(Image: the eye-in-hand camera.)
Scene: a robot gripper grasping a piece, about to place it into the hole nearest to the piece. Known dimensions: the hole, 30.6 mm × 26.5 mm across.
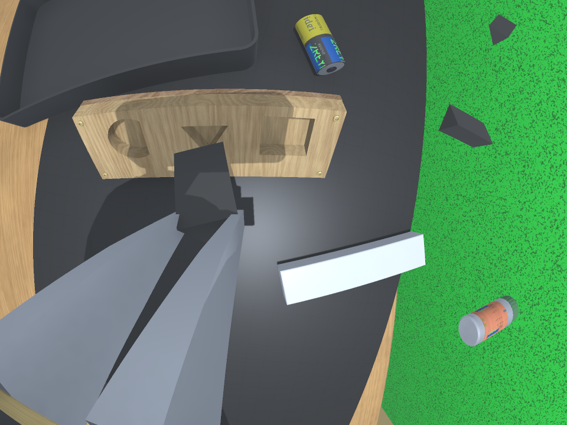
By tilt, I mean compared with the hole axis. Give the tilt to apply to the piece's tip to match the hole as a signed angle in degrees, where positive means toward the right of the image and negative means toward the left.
+11°
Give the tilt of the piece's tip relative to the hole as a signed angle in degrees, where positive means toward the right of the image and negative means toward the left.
-11°
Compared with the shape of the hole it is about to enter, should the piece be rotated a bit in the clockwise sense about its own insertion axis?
Yes
